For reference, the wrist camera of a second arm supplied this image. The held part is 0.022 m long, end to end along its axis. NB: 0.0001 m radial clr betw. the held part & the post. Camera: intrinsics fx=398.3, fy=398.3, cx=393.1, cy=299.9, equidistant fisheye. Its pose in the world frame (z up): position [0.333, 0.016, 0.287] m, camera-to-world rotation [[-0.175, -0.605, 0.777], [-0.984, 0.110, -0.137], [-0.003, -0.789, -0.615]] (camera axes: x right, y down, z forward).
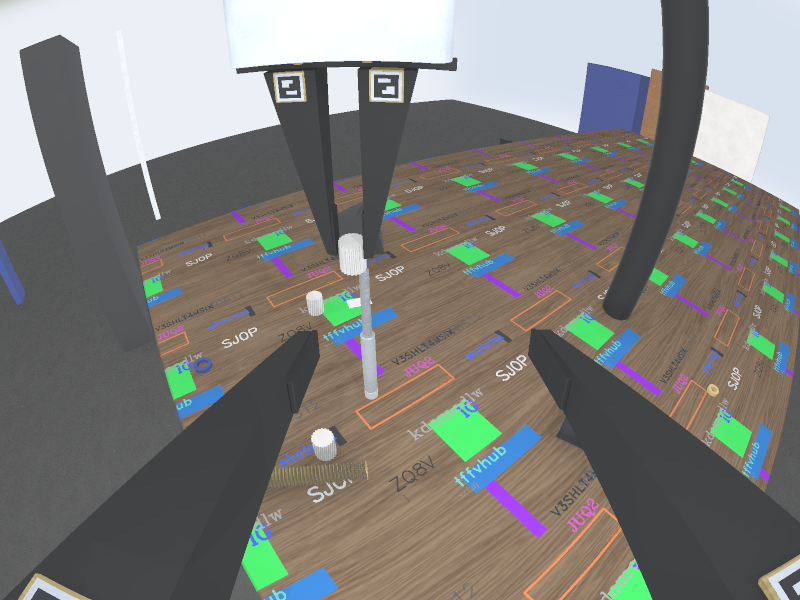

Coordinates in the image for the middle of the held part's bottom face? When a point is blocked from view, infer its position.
[353, 267]

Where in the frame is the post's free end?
[363, 268]

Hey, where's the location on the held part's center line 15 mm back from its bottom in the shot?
[352, 249]

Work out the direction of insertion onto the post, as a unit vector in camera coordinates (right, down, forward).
[0.00, 0.79, 0.61]

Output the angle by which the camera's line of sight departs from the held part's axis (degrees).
51

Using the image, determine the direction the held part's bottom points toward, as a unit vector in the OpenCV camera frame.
[-0.01, 0.72, 0.69]

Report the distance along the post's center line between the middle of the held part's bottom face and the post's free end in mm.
1.0 mm

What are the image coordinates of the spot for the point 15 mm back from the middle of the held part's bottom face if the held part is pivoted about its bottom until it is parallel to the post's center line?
[352, 248]

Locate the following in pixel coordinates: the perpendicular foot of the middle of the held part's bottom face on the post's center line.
[363, 267]

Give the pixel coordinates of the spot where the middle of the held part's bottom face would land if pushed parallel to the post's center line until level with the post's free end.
[353, 268]

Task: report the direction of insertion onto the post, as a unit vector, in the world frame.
[0.00, 0.00, -1.00]

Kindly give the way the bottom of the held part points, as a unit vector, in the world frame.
[0.10, -0.01, -1.00]

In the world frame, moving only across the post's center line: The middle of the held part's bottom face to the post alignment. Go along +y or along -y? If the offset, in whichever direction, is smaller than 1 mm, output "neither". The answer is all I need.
-y

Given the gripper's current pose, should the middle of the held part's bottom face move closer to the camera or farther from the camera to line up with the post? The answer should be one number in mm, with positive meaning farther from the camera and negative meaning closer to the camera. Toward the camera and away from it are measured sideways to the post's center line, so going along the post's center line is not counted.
-1.0

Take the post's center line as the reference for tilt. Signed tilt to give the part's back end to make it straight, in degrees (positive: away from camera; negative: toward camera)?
+6°

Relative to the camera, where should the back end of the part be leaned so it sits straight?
Away from the camera

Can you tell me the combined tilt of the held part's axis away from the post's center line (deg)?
6
